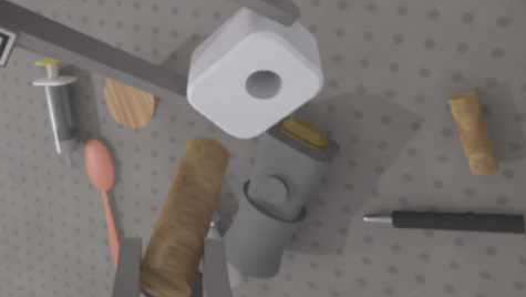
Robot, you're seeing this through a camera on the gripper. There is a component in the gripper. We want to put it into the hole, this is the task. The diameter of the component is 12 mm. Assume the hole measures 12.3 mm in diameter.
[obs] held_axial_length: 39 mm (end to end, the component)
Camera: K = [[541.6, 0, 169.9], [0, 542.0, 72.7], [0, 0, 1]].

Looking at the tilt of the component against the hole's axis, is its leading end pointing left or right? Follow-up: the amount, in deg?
11° right

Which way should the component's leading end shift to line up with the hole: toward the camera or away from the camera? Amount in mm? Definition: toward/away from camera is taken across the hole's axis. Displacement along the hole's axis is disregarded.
9 mm away

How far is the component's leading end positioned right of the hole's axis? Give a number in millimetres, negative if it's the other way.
-16

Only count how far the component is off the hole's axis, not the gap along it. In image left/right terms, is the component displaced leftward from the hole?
Yes

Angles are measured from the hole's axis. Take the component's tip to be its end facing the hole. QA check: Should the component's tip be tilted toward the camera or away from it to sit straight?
The tip should be tilted 2° away from the camera.

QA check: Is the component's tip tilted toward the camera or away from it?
The tip is tilted 2° toward the camera.

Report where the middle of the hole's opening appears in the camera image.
(263, 85)

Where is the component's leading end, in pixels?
(207, 153)

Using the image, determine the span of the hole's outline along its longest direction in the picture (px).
38

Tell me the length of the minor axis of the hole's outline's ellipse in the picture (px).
29

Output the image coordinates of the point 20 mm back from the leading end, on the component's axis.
(187, 214)

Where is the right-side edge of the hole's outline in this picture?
(282, 85)

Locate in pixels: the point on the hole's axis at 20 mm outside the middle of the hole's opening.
(266, 125)

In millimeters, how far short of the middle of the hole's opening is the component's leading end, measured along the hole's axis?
41 mm

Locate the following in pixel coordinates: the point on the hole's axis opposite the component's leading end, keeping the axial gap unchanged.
(269, 178)

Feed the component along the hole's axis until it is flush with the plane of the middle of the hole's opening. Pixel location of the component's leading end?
(213, 63)

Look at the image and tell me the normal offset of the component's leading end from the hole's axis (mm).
19
